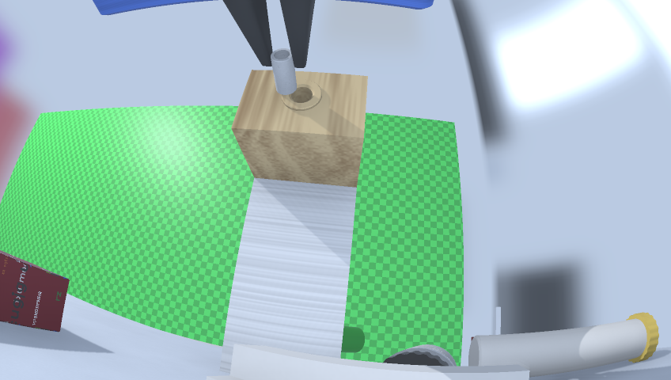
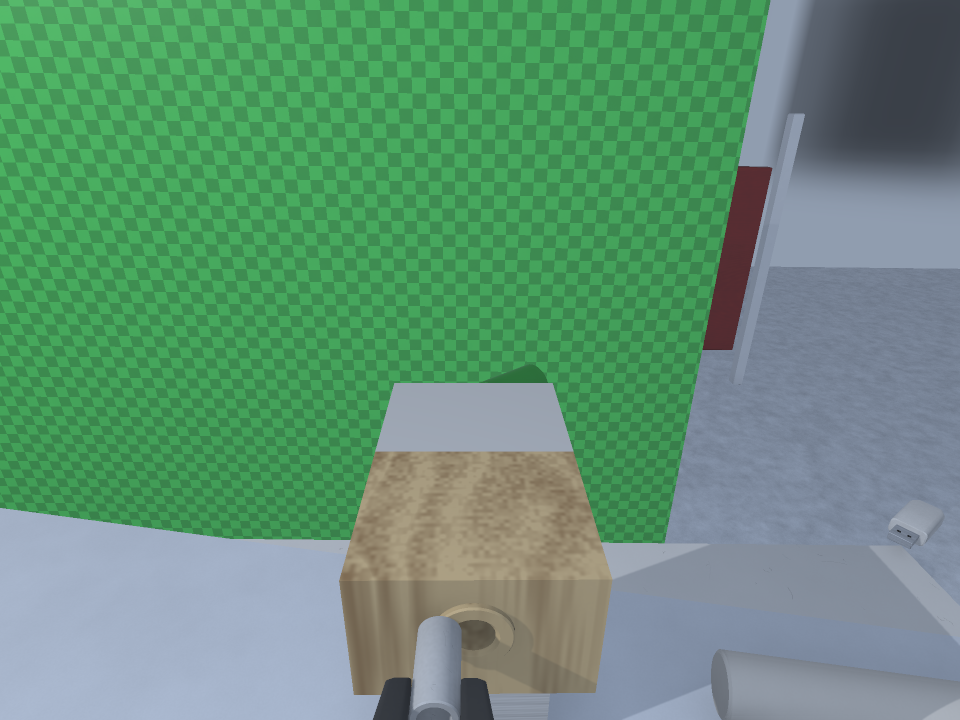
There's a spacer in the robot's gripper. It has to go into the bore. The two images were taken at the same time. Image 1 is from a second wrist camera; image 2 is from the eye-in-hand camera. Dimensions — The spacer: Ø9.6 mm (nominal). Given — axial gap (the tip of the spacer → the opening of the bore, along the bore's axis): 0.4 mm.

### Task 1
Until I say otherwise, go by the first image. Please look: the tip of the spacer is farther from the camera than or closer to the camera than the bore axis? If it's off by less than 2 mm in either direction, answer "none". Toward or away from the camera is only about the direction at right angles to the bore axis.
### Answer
Farther

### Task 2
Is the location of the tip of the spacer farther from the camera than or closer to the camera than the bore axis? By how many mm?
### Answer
4.5 mm farther

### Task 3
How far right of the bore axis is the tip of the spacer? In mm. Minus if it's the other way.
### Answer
-6.4

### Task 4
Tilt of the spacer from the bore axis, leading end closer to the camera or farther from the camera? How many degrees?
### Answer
3° closer

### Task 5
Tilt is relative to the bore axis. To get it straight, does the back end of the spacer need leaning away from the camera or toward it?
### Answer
Toward the camera

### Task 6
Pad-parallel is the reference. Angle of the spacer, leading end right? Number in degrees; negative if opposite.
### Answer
0
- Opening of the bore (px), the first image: (301, 93)
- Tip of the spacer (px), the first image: (286, 87)
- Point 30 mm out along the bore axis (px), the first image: (295, 41)
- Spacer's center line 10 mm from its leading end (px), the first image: (284, 71)
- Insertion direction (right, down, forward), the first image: [0.00, 0.42, 0.91]
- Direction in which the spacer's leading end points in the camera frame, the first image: [-0.01, 0.47, 0.88]
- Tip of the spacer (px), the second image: (439, 632)
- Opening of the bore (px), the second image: (473, 638)
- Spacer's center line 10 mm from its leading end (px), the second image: (437, 673)
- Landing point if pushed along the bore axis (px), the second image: (439, 631)
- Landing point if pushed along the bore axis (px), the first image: (286, 88)
